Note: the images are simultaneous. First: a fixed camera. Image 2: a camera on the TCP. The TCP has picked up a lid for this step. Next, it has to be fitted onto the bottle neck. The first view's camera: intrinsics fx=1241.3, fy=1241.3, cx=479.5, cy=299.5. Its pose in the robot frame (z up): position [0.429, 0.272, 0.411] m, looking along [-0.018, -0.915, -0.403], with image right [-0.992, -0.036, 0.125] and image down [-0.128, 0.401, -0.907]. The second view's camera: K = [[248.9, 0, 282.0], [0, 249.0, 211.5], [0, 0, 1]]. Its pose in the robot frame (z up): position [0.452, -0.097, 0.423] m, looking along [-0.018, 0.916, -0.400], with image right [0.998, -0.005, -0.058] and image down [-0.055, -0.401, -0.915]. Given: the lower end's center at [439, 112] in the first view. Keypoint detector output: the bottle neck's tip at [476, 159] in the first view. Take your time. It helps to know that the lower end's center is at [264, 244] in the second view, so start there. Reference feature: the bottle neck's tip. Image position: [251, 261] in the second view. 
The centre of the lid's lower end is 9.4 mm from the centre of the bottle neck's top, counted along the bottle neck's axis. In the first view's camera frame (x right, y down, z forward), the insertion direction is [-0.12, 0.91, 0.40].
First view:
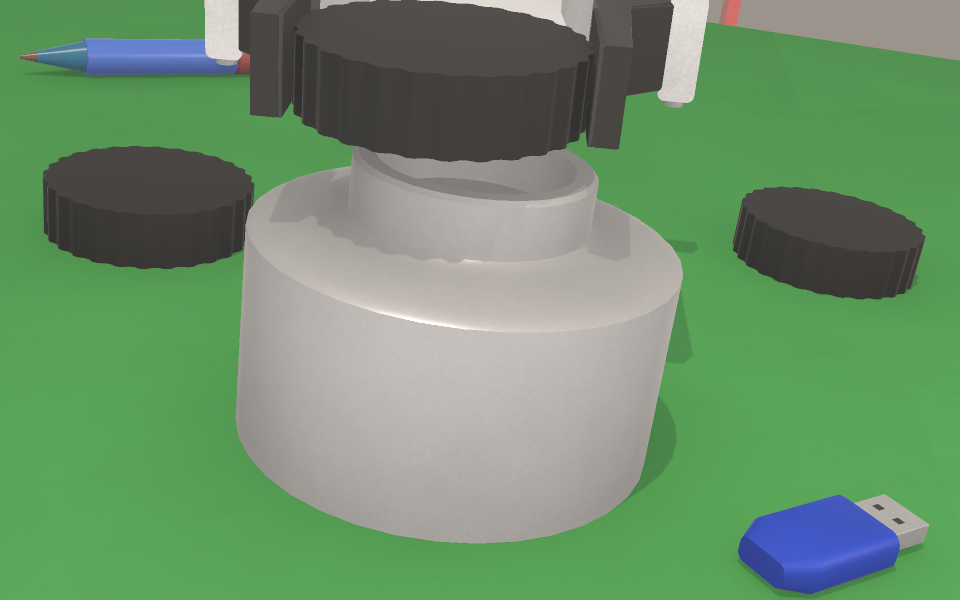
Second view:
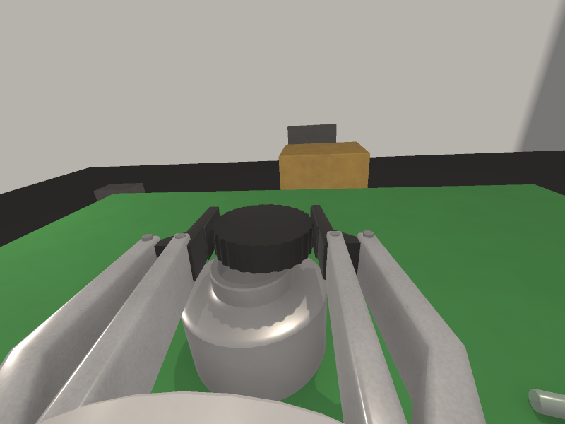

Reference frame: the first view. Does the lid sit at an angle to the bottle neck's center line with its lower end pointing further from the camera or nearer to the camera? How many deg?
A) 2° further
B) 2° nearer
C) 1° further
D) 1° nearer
A
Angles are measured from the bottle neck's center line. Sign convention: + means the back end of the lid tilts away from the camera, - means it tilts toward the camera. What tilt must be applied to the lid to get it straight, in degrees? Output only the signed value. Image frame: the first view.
+2
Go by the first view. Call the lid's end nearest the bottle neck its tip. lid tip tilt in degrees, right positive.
2
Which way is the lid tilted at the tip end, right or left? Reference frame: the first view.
Right
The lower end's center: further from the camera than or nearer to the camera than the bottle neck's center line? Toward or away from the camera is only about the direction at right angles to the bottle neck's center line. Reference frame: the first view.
nearer
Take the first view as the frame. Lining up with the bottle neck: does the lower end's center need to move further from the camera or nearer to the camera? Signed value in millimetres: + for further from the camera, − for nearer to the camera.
+3
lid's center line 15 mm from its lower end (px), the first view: [445, 37]
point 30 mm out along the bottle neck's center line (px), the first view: [495, 11]
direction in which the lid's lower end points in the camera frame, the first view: [-0.08, 0.90, 0.43]
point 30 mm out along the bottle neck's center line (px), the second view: [245, 216]
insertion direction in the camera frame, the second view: [0.06, 0.91, 0.40]
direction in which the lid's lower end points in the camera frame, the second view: [0.02, 0.93, 0.37]
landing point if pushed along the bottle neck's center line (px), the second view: [265, 258]
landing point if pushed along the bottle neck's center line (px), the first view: [434, 157]
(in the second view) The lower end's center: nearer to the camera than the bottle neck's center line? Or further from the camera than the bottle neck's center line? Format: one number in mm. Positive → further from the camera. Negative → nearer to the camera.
+2
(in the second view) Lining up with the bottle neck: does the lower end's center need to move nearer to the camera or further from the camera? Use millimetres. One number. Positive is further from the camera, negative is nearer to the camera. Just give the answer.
-2
